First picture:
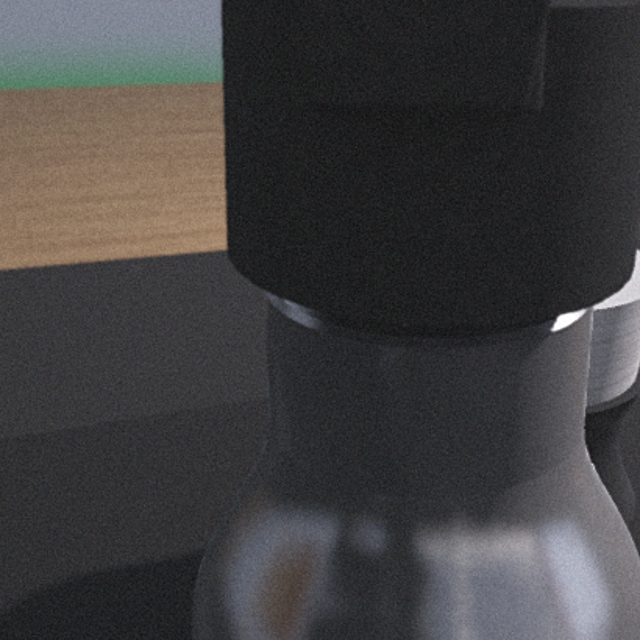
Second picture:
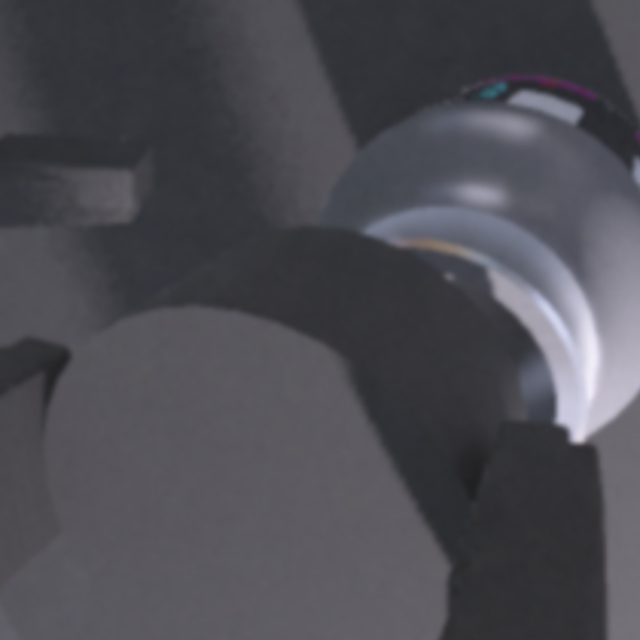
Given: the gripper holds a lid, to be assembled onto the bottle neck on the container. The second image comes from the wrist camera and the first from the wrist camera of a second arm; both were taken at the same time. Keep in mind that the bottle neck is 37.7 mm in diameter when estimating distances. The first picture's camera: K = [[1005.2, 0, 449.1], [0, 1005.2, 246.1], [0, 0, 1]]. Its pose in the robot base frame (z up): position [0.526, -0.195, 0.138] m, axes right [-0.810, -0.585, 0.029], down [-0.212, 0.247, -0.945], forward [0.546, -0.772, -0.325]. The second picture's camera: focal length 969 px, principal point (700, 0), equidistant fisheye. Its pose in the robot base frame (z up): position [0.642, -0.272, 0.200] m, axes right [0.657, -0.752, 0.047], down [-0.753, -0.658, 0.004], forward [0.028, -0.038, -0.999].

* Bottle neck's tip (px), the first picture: (430, 273)
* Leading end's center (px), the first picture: (431, 247)
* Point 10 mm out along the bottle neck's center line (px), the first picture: (432, 189)
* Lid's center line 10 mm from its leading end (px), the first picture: (436, 154)
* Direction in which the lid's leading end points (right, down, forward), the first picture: [-0.05, 0.94, 0.33]
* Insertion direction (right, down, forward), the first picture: [-0.03, 0.95, 0.32]
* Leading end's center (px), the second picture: (339, 407)
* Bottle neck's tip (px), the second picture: (424, 396)
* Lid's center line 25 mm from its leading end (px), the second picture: (256, 521)
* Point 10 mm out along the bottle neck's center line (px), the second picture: (403, 433)
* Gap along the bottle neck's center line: 6.1 mm
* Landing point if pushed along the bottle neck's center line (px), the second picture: (355, 387)
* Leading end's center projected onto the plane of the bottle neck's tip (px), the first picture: (430, 300)
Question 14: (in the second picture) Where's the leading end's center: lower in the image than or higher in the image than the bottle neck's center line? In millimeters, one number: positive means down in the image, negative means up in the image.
-0.6
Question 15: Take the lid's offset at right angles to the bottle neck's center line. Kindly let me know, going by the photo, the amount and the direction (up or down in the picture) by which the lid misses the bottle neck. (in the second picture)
Up, 0.6 mm
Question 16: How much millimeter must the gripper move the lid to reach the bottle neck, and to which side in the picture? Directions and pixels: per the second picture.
8.3 mm to the right
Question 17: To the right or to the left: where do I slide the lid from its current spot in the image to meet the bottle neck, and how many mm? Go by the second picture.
To the right, 8.3 mm
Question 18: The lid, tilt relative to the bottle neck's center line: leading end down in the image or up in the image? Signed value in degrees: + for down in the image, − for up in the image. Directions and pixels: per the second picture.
-1.2
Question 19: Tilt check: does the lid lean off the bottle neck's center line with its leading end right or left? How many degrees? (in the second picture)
Right, 0.5°
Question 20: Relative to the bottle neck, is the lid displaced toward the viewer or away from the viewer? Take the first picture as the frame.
Toward the viewer
